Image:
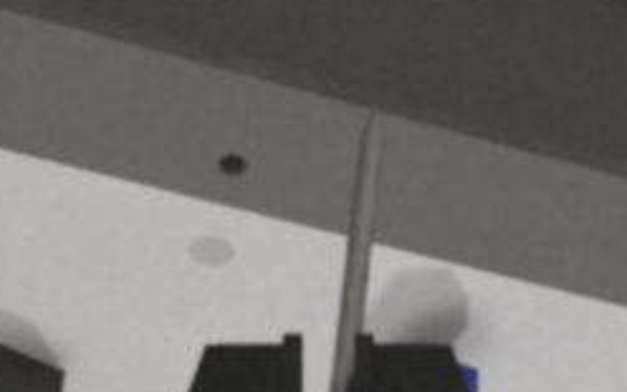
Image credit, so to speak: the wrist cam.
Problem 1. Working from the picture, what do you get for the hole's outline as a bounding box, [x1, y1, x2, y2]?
[218, 156, 246, 174]
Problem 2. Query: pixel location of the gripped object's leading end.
(375, 108)
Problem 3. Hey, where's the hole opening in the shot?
(232, 165)
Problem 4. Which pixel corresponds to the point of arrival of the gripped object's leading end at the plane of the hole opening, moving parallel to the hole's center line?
(375, 106)
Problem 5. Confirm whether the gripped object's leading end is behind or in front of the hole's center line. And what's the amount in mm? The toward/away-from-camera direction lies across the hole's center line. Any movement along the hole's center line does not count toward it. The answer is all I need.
in front, 8.4 mm
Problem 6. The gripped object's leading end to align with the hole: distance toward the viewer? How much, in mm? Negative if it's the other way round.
-8.4
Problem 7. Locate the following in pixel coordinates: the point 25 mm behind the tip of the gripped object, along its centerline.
(344, 374)
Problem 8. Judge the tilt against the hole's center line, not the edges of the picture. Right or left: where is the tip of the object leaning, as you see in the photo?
right
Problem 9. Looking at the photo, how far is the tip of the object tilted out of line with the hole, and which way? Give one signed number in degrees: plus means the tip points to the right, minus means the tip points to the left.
7°
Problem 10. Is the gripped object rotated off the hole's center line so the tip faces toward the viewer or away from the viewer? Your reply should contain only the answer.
toward
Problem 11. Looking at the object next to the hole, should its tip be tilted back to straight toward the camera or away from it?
Its tip should be tilted back away from the camera.
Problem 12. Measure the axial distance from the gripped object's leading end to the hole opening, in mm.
0.2 mm
